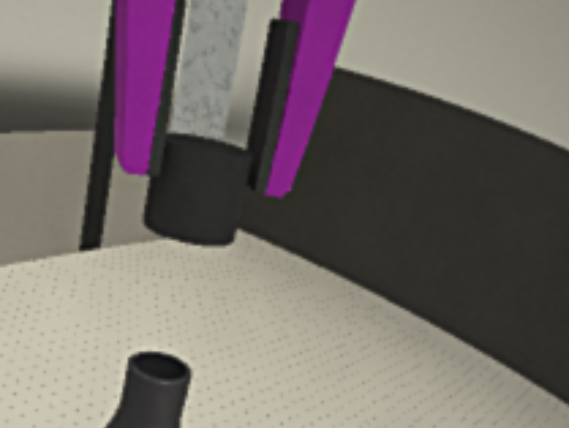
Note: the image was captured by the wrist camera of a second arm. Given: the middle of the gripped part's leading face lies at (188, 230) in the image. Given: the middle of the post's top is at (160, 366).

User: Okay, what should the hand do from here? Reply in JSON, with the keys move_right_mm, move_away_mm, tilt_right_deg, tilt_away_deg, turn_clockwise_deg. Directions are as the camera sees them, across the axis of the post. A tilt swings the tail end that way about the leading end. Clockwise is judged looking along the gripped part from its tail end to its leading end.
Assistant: {"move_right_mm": 0.1, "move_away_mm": 0.0, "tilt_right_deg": 0, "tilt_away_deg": 0, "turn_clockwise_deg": 0}
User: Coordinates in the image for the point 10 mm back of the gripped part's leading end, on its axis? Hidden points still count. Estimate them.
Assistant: (198, 175)
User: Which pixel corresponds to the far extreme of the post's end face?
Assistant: (163, 352)
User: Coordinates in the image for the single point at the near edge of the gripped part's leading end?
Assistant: (185, 243)
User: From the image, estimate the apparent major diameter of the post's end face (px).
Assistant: 66
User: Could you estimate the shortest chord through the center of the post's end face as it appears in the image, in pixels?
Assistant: 30
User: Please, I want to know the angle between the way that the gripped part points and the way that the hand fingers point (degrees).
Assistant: 0
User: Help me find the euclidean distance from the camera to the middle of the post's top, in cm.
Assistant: 13.2 cm
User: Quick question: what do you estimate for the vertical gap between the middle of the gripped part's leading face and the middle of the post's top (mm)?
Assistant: 26.9
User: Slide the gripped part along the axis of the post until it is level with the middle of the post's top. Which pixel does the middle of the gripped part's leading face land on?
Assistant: (159, 366)
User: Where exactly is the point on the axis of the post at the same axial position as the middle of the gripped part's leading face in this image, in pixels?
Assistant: (188, 230)
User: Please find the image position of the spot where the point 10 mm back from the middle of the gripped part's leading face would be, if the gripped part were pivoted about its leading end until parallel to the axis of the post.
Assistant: (198, 175)
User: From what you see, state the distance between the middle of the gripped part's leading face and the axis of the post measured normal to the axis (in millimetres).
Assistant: 0.1
